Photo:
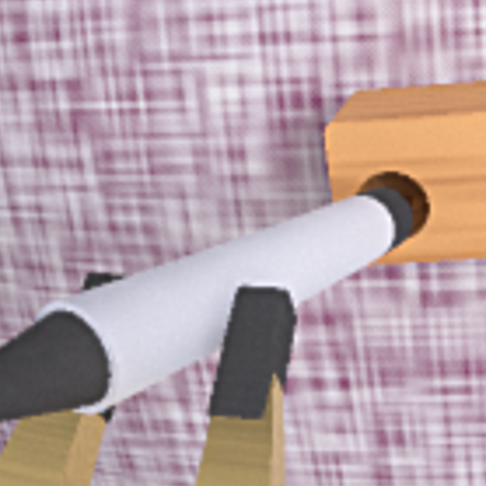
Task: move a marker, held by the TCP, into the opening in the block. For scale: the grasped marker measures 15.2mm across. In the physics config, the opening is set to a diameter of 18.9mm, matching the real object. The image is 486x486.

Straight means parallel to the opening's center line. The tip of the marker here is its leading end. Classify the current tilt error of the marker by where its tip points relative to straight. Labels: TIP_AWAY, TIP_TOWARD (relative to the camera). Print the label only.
TIP_AWAY

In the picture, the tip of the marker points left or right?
right
